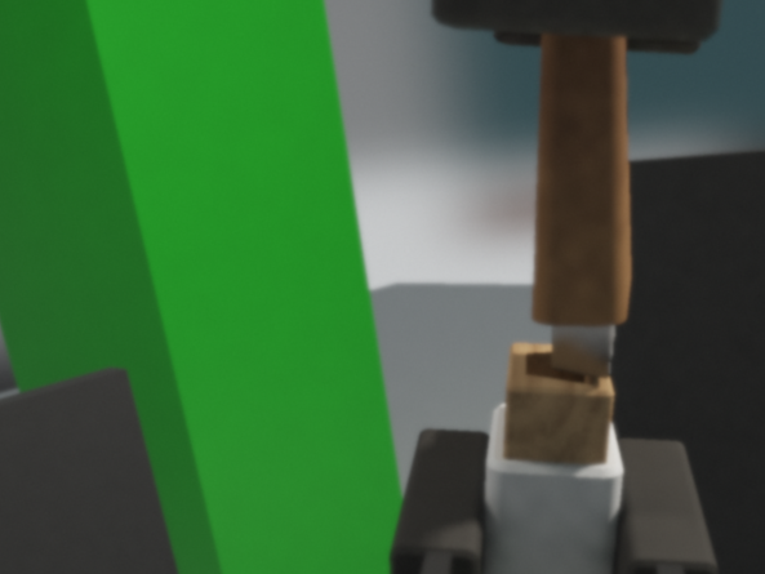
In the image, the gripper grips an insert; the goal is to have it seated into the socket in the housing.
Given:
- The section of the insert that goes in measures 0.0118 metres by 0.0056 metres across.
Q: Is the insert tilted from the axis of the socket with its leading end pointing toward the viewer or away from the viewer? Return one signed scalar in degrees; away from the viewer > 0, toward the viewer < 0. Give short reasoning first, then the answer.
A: If it were straight, the insert would be seen about 75° from end-on
It's seen about 69° from end-on
Its back end leans 75 - 69 = 6° toward the viewer, so its leading end points away from the viewer
=> +6

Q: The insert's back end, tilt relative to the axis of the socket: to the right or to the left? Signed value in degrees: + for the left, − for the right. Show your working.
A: Leading end at (583, 357)
20 mm back along its center line: (585, 146)
If it were straight, that would be at (600, 144)
The difference has a component of 15.3 px to the left
At about 11.14 px/mm, that's 15.3 / 11.14 = 1.4 mm
Its back end leans asin(1.4 / 20) = 4° that way, so its leading end points to the right
=> +4

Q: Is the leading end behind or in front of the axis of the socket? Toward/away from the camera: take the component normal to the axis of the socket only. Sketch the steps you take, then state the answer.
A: Leading end at (583, 357), socket at (558, 364)
Gap along the axis ≈ 1.2 mm
Pushed straight in, it lands at (582, 368)
Its miss has a component of 2.3 px toward the viewer
Scale that way ≈ 2.71 px/mm
Offset = 2.3 / 2.71 = 0.8 mm
=> In front

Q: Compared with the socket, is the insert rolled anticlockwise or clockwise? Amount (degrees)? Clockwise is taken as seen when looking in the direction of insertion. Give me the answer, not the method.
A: Clockwise, 7°
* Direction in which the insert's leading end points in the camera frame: [0.04, 0.89, 0.46]
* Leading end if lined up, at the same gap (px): (558, 353)
